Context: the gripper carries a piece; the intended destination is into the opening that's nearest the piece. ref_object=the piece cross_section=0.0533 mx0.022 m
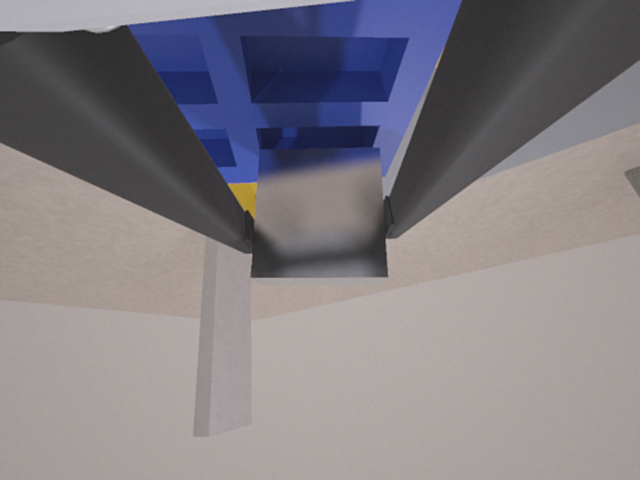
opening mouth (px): (317, 146)
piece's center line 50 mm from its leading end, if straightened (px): (332, 259)
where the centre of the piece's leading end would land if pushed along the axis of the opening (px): (317, 144)

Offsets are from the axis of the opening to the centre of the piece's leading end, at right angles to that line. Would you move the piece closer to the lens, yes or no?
No

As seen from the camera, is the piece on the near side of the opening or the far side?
near

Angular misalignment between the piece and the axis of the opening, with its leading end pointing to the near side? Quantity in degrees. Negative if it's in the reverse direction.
+7

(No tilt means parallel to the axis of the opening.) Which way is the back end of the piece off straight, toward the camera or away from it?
Away from the camera, by 7°.

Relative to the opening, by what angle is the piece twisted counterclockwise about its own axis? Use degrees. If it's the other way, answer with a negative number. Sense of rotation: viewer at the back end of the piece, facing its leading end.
+7

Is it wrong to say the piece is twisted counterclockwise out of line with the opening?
No
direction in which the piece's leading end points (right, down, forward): [0.00, -0.96, 0.29]
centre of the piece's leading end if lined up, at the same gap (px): (319, 164)
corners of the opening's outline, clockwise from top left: (255, 128), (380, 125), (367, 161), (262, 165)

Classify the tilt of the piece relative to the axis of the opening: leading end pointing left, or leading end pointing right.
right

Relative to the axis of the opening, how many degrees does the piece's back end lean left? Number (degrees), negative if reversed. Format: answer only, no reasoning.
+7
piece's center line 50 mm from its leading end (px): (319, 264)
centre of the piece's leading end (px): (320, 162)
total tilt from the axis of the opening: 10°
